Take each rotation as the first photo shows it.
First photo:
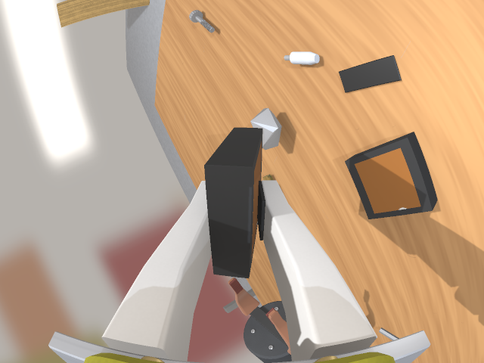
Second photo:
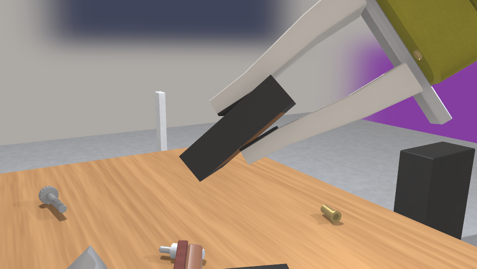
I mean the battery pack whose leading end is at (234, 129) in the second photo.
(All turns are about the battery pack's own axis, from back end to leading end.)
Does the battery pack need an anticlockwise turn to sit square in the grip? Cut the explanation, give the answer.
yes
